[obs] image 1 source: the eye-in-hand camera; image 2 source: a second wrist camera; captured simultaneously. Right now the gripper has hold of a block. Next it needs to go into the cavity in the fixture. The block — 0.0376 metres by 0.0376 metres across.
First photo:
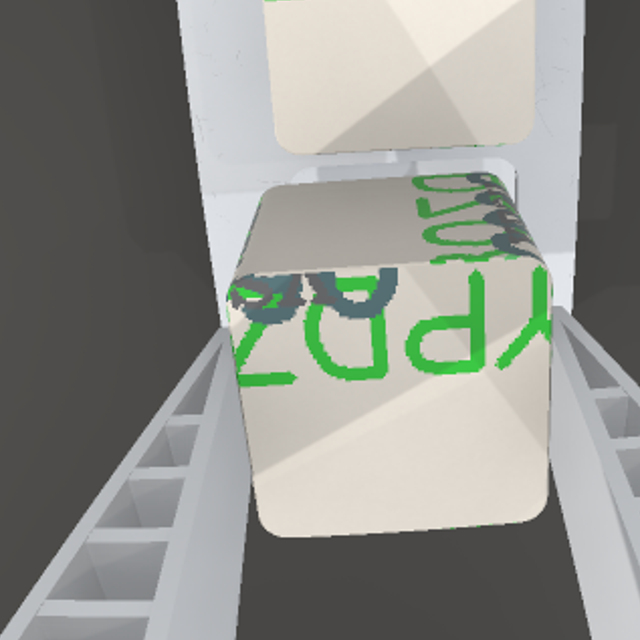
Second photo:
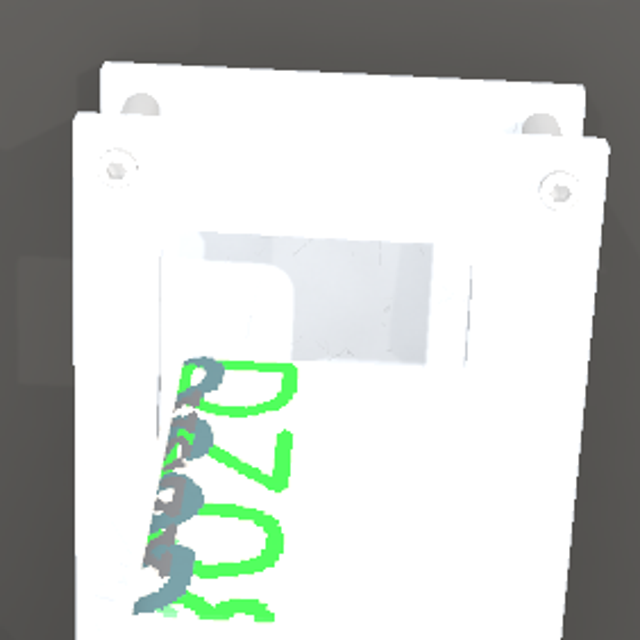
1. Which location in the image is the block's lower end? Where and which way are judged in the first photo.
[388, 293]

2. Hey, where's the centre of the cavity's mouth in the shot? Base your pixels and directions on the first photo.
[407, 264]

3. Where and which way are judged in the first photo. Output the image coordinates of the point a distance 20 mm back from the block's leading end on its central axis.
[392, 350]

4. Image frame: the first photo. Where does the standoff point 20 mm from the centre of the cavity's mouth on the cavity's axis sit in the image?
[413, 323]

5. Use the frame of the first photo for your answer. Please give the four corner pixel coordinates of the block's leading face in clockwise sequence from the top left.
[255, 186], [506, 170], [508, 389], [282, 404]

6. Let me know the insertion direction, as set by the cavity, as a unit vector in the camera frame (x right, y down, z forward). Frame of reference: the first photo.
[-0.04, -0.49, 0.87]

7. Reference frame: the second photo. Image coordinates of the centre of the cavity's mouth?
[310, 378]

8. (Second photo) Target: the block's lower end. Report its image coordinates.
[335, 497]

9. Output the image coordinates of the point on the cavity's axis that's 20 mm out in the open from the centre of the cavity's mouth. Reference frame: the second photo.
[304, 474]

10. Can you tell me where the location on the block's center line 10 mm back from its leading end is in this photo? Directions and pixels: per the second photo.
[332, 563]

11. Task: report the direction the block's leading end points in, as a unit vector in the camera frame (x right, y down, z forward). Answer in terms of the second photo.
[0.05, -0.36, 0.93]

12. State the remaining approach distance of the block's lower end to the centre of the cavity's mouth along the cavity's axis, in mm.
17.7 mm

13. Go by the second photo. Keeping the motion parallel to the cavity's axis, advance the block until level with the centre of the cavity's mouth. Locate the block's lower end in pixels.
[338, 410]

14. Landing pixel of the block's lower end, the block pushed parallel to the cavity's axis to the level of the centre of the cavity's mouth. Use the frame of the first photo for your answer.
[385, 243]

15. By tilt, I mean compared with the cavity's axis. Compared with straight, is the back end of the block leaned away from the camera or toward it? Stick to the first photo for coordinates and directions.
Toward the camera

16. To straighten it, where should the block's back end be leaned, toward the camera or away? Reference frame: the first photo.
It should be leaned away from the camera.

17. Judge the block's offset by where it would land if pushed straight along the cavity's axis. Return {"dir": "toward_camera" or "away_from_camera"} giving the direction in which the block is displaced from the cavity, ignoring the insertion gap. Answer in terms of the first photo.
{"dir": "toward_camera"}

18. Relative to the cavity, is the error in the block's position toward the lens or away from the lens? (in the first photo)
Toward the lens

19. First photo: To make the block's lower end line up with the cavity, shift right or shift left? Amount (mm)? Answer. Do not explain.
3.5 mm right

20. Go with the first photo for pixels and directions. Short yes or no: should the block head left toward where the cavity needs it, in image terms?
No
